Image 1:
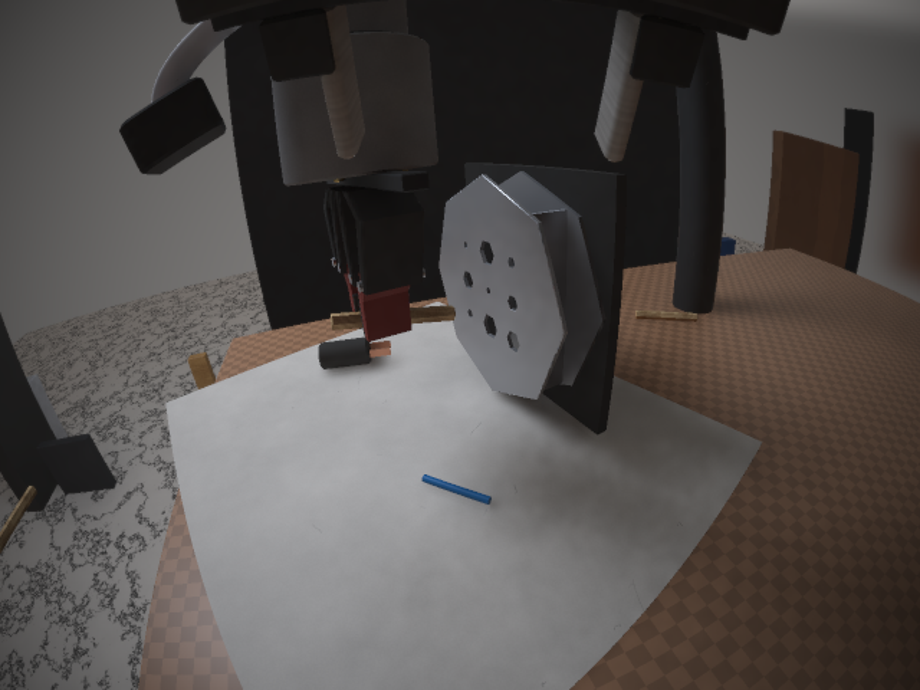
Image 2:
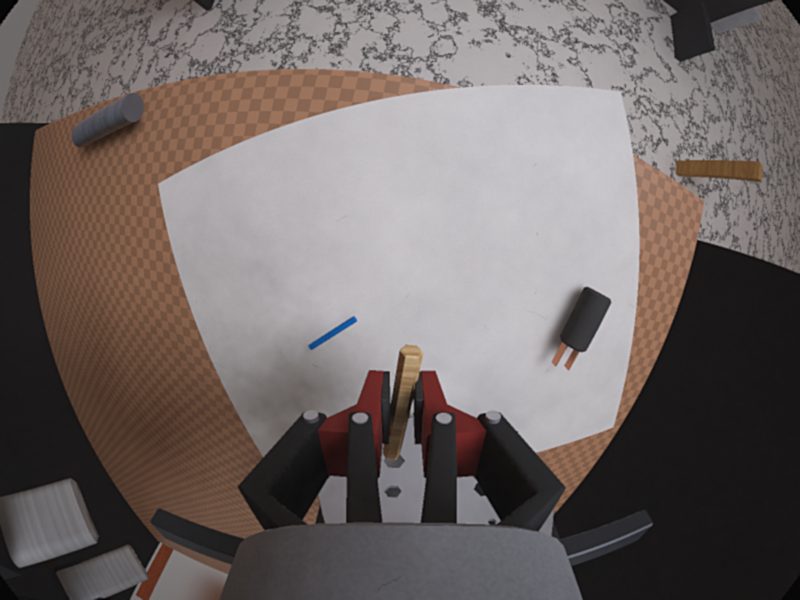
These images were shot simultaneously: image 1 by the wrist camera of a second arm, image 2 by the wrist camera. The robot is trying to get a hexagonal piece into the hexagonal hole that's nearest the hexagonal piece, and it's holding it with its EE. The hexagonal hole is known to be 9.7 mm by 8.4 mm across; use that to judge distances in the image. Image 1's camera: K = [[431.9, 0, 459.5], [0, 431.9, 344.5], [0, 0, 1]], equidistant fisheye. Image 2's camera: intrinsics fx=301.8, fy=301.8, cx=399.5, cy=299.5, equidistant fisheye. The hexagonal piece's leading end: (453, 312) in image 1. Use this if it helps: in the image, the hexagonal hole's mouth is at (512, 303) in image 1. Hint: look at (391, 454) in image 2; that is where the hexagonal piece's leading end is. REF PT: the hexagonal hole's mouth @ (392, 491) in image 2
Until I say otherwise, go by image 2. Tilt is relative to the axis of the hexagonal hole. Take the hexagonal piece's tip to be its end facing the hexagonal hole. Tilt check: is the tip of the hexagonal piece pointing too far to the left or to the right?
left
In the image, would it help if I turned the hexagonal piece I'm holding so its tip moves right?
Yes
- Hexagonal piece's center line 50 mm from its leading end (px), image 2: (406, 379)
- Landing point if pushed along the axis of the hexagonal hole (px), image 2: (392, 496)
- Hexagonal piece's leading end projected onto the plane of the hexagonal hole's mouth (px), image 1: (512, 297)
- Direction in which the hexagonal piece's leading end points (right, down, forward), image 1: [0.94, -0.09, 0.33]
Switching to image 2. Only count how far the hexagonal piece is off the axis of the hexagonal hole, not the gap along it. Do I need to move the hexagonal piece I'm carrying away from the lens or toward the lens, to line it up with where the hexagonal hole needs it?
I need to move it away from the lens.
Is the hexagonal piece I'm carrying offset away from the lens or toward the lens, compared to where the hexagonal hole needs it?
It's offset toward the lens.
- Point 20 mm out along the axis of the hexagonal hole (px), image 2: (392, 470)
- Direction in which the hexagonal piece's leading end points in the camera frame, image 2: [-0.13, 0.88, 0.45]
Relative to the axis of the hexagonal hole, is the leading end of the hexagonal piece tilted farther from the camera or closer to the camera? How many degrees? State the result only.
Farther, 8.3 degrees
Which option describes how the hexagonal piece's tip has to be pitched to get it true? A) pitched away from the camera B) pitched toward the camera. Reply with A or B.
B
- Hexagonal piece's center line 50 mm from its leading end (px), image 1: (357, 319)
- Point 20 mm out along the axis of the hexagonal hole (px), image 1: (481, 311)
